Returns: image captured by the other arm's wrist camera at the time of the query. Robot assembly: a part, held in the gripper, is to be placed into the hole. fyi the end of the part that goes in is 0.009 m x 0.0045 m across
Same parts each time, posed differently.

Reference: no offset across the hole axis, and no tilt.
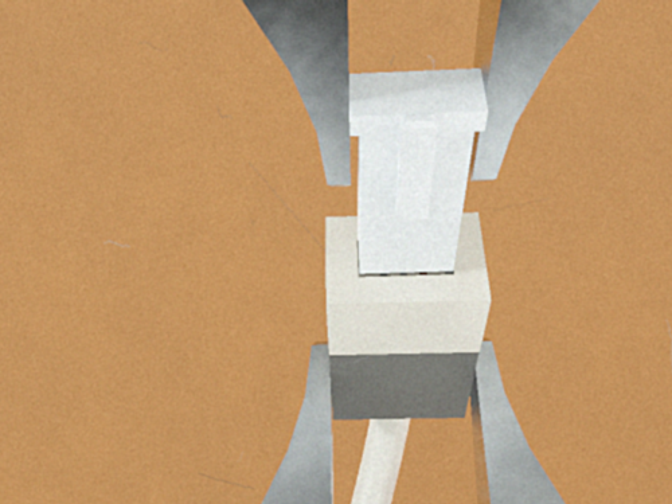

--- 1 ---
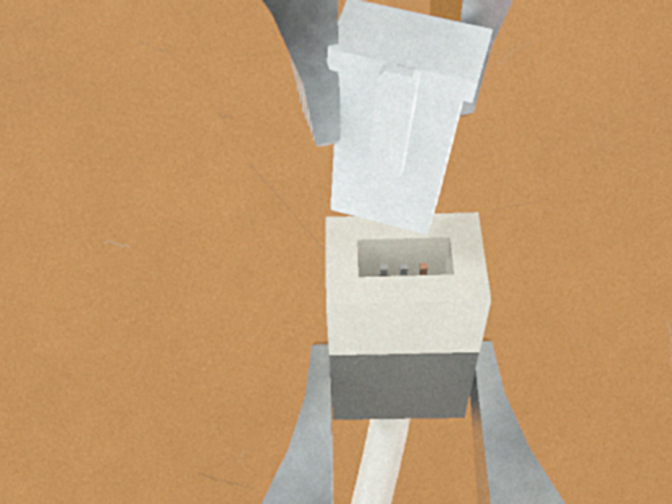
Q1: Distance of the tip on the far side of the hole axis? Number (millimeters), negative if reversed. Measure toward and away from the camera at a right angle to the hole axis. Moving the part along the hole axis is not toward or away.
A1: 0

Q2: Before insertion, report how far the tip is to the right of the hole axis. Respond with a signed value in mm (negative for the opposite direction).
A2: -2

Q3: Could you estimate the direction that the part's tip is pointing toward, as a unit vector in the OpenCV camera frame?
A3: [0.01, 0.43, 0.90]

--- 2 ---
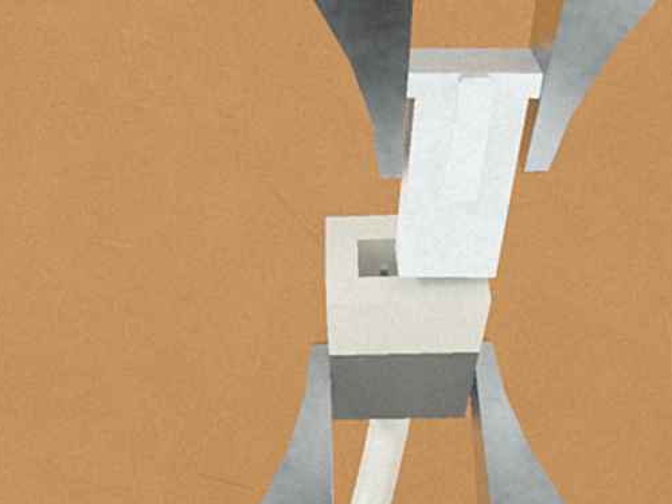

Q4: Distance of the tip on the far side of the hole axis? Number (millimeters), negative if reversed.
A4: -1

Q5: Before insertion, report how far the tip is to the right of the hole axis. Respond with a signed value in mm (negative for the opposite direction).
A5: 4

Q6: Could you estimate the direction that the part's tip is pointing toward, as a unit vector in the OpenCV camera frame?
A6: [0.01, 0.76, 0.64]

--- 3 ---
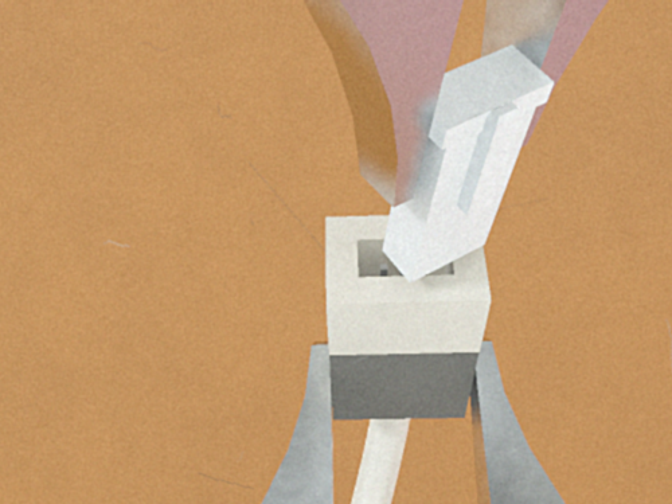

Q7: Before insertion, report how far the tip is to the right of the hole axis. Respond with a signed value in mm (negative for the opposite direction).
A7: 3

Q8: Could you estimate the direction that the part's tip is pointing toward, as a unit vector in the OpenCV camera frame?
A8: [-0.04, 0.54, 0.84]

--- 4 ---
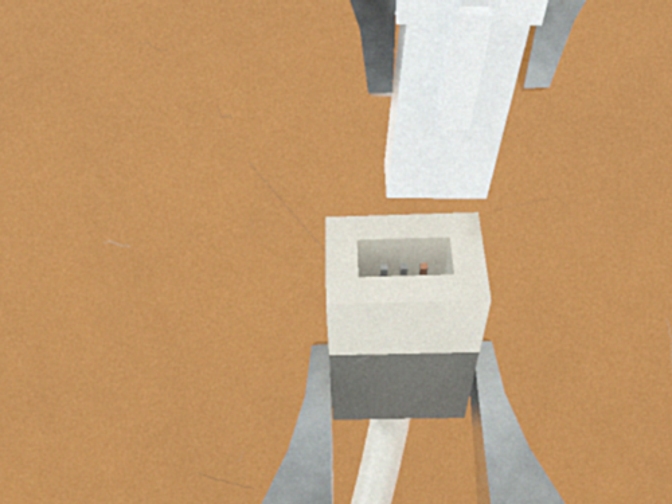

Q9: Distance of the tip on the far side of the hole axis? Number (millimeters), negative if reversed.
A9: 3

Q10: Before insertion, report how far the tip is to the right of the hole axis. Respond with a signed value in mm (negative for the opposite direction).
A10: 2

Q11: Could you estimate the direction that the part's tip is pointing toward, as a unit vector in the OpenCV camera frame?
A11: [0.01, 0.59, 0.81]

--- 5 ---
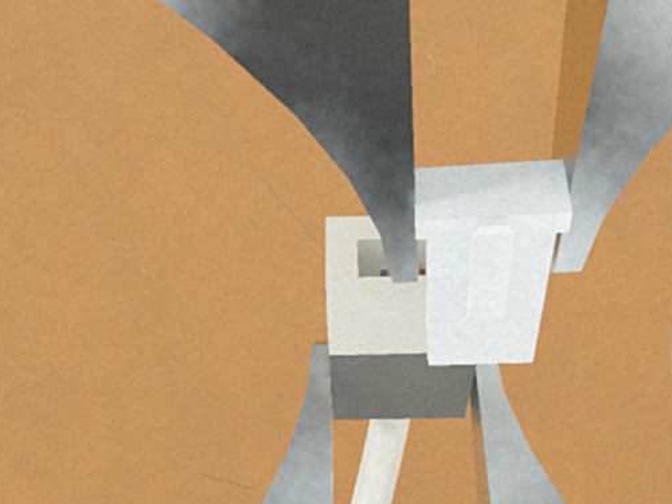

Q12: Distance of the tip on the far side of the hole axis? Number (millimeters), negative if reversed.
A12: -9

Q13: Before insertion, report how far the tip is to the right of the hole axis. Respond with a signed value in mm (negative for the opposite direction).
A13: 8

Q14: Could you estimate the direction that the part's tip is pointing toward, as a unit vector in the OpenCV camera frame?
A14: [0.14, 0.55, 0.82]

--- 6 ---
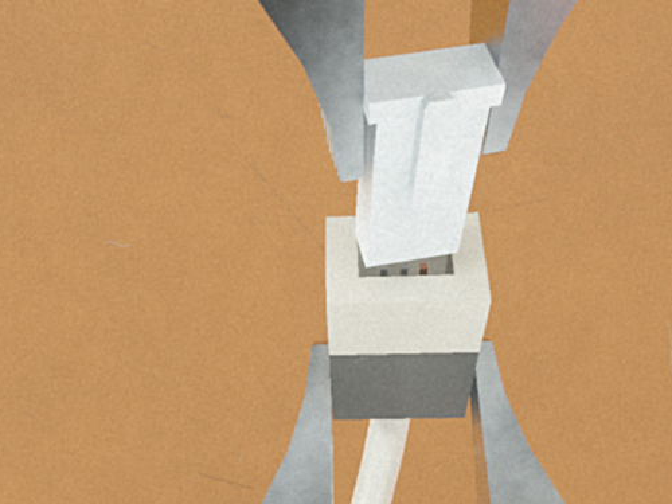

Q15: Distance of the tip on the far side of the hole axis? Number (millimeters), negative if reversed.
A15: 0

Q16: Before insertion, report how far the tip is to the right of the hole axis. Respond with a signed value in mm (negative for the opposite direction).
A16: 0

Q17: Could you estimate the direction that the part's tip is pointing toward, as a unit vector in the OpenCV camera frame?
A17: [0.02, 0.57, 0.82]

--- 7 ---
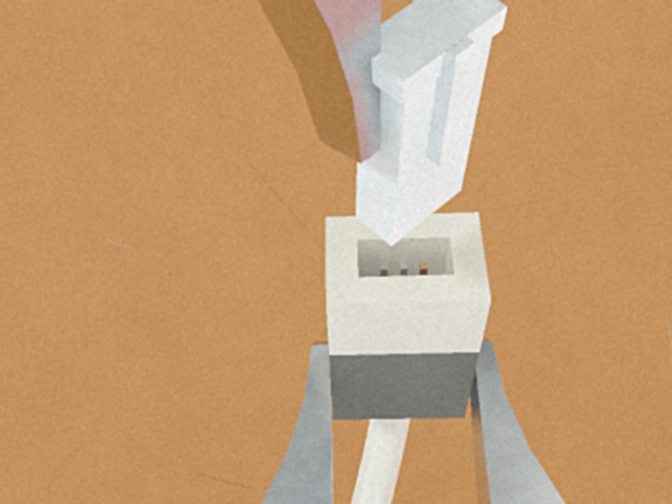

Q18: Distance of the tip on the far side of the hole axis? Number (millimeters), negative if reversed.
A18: 0

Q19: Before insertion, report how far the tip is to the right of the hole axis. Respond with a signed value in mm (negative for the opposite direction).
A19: 0

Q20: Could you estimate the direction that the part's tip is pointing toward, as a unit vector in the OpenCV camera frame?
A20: [0.05, 0.50, 0.87]
